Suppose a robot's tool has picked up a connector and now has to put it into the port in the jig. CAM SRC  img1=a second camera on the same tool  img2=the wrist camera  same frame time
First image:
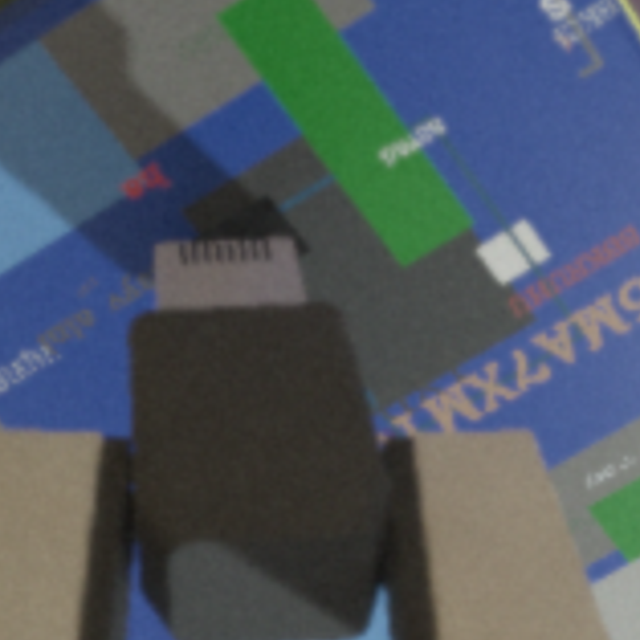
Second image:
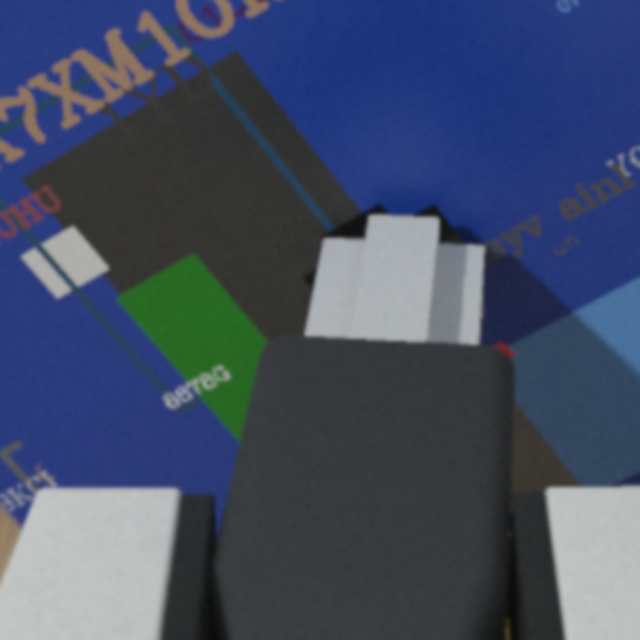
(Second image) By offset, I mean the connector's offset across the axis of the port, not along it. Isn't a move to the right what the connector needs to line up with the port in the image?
No

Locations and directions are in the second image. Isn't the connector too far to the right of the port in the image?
Yes

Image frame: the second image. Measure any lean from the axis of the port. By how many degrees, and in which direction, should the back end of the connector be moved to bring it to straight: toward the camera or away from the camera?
2°, toward the camera

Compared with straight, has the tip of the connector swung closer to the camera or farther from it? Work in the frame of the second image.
closer

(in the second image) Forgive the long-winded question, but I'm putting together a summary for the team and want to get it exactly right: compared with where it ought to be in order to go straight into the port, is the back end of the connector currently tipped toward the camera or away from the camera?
Away

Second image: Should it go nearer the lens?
No

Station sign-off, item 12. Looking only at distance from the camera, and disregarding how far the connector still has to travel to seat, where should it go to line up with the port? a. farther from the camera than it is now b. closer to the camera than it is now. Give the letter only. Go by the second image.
a

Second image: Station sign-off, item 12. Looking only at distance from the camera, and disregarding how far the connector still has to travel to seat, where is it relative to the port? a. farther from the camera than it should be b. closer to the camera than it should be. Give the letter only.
b

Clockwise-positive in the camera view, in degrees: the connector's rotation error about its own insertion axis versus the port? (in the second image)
34°

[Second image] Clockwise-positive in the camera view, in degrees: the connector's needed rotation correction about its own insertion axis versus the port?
-34°

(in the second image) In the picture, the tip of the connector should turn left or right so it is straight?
left

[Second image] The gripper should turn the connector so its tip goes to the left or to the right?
So the tip goes to the left.
